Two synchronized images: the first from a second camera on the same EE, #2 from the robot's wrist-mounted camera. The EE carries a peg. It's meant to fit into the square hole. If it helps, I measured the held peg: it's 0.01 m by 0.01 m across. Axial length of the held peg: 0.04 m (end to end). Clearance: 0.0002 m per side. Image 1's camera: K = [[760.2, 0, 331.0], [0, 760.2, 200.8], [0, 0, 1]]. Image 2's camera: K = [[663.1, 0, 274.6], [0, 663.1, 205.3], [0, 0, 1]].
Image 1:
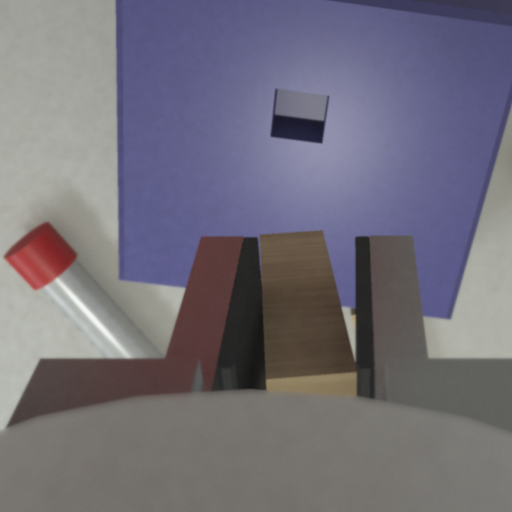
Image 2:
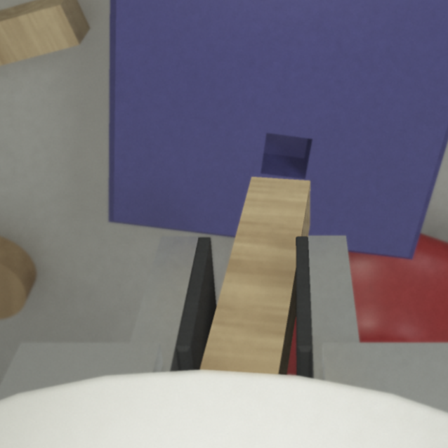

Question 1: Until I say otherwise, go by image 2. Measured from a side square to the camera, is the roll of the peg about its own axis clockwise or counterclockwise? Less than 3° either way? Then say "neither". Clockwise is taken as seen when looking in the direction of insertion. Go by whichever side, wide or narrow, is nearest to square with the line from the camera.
counterclockwise
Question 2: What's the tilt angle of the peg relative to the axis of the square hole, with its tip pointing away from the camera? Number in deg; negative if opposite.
-11
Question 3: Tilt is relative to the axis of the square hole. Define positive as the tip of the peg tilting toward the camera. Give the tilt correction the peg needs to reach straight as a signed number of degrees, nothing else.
-11
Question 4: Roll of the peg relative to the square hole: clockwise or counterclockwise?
counterclockwise
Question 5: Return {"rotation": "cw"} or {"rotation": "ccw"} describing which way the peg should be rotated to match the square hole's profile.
{"rotation": "cw"}
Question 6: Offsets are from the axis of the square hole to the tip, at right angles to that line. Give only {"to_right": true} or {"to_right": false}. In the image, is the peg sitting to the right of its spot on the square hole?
{"to_right": false}
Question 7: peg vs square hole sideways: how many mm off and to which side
0.8 mm, left
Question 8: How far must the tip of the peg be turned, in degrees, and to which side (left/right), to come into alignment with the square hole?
7 degrees, left
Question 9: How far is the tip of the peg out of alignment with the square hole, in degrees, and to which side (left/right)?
7 degrees, right
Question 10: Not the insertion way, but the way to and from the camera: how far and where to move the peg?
9.2 mm farther from the camera
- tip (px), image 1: (292, 261)
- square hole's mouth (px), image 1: (299, 116)
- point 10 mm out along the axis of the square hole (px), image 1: (296, 139)
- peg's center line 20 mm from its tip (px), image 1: (301, 323)
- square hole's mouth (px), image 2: (286, 156)
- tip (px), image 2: (281, 200)
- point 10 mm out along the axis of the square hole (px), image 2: (285, 177)
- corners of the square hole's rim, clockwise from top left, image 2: (266, 132), (312, 138), (305, 179), (260, 173)
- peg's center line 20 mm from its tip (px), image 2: (263, 287)
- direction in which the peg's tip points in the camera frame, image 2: [0.14, -0.66, 0.73]
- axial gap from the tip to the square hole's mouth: 34.9 mm
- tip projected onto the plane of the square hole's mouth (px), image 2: (283, 119)
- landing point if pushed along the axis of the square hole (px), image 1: (303, 158)
